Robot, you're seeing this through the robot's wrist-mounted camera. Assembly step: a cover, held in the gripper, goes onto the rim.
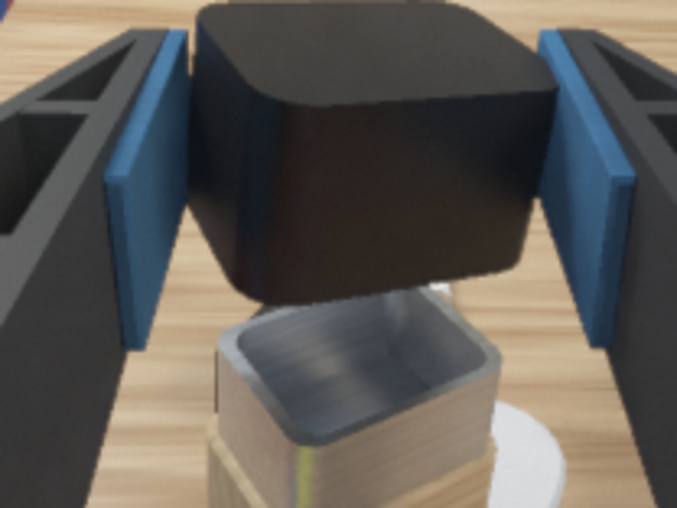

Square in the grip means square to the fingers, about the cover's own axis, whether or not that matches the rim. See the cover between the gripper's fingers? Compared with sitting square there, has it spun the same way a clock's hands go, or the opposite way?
It has spun the opposite way to a clock's hands, by 24°.

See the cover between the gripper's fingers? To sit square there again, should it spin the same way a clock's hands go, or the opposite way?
It should spin the same way as a clock's hands, by 24°.

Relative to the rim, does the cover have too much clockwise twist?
Yes.

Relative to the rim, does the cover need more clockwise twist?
No.

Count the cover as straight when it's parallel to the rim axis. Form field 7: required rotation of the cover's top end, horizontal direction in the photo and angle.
Left, 4°

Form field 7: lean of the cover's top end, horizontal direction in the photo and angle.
Right, 4°

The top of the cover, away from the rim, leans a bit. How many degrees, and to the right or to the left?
4° to the right

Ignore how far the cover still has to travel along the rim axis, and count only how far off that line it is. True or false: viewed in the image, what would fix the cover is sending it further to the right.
True

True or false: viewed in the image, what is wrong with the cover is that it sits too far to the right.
False

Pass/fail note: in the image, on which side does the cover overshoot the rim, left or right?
Left

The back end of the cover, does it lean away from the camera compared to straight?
Yes

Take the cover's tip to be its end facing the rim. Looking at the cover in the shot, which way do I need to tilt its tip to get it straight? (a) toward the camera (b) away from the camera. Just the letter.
b

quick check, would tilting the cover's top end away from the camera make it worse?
yes

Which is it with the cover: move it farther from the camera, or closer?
Move it closer to the camera, 1.3 mm.

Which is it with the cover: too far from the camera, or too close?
Too far from the camera, 1.3 mm.

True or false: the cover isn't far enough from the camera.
False
